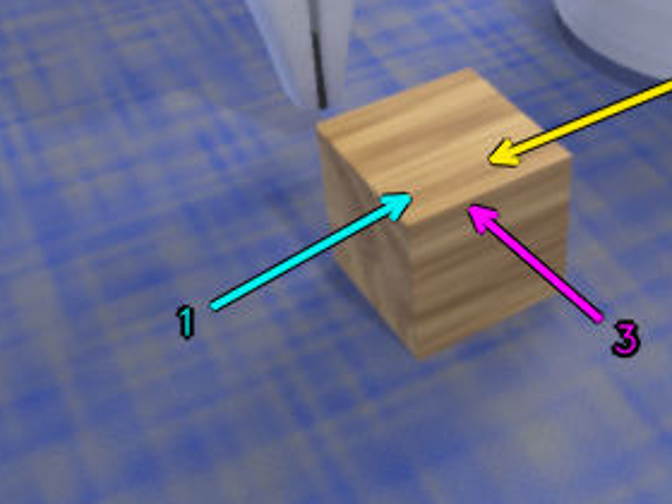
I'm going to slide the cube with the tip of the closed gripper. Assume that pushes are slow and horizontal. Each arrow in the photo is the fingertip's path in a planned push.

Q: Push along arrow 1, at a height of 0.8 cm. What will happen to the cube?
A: It slides, and turns clockwise by about 45° (seen from above).

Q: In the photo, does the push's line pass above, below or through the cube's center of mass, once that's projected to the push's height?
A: Above it

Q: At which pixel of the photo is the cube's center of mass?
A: (444, 210)

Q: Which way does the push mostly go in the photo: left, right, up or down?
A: right

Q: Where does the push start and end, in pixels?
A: From (214, 306) to (405, 198)
